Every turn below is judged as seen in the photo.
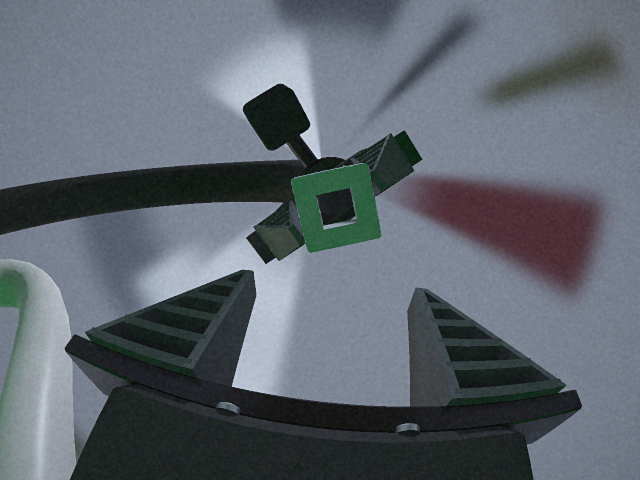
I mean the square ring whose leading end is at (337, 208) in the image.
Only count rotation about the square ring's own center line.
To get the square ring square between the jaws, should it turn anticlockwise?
yes
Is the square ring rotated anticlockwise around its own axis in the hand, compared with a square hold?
no
